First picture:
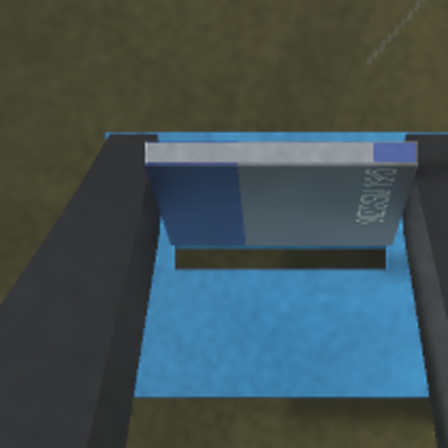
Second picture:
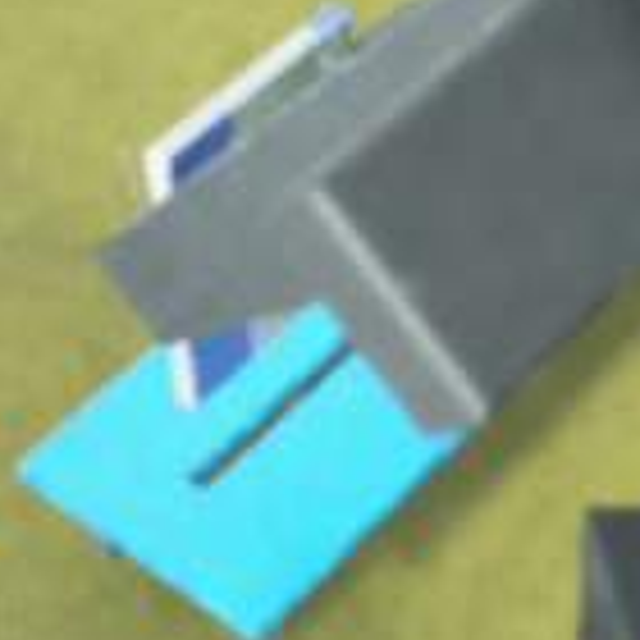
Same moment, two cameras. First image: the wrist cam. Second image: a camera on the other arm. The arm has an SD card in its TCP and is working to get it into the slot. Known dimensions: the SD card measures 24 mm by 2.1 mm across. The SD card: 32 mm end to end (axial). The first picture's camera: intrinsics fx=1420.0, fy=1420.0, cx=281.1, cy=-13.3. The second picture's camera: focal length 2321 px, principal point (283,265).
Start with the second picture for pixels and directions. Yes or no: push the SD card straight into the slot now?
Yes. It's lined up and straight, so push it straight in.
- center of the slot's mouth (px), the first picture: (281,257)
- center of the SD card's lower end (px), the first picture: (281,235)
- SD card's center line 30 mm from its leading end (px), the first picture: (281,158)
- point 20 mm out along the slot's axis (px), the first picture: (281,216)
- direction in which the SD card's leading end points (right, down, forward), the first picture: [0.00, 0.39, 0.92]
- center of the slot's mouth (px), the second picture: (277,409)
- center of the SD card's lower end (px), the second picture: (271,332)
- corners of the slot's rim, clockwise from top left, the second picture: (182,479), (347,329), (368,342), (204,493)
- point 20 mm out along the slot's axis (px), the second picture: (266,267)
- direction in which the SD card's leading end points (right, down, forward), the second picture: [0.05, 0.70, 0.72]
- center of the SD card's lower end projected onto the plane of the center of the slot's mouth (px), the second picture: (277,409)
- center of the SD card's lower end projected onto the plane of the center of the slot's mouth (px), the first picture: (281,257)
